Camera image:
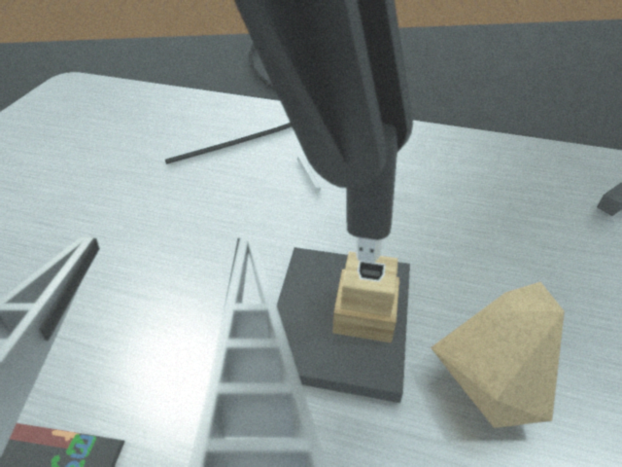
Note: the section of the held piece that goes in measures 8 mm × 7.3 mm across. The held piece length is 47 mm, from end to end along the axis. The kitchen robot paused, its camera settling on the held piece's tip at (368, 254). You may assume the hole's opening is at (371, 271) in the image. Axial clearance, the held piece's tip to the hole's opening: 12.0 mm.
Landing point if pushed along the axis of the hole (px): (364, 278)
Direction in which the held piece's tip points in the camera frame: [0.06, 0.73, 0.68]
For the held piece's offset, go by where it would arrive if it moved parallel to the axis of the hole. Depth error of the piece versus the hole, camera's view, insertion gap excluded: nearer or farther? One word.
nearer
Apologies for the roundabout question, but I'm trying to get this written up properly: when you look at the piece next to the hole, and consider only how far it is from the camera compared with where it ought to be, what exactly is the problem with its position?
It's too close to the camera
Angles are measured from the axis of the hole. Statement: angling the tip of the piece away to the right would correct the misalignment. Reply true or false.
false
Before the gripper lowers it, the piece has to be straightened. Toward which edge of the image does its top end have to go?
Right
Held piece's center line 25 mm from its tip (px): (370, 195)
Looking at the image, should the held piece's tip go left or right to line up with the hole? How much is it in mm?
Right, 2 mm
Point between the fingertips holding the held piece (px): (368, 169)
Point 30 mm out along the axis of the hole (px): (380, 206)
